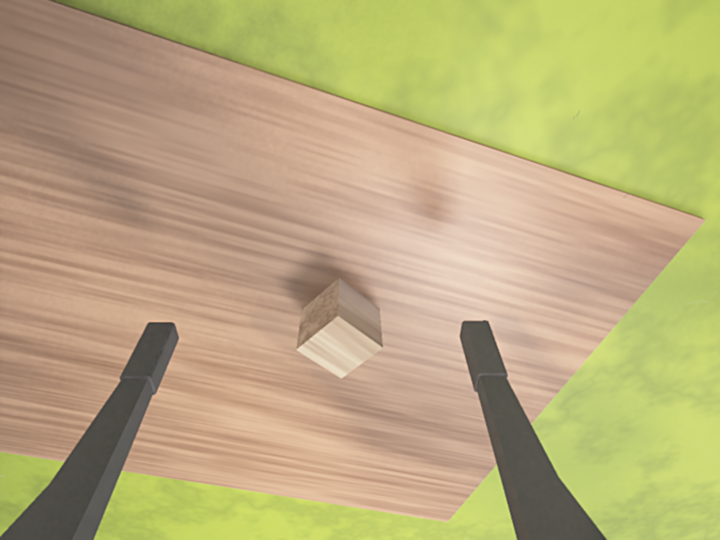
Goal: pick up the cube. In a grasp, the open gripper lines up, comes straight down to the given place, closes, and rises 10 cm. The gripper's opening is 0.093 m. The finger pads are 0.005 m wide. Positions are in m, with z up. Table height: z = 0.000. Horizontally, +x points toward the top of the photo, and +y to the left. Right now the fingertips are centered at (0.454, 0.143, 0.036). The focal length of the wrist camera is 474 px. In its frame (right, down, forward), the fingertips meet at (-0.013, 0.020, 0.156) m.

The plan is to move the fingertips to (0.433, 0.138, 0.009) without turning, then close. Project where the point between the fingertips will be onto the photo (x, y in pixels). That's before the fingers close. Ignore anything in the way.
(338, 321)

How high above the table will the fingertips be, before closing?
0.009 m

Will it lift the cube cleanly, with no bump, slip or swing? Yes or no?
Yes

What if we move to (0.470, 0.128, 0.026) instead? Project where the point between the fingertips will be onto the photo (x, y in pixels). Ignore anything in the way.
(363, 272)

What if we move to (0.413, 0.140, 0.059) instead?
(329, 465)
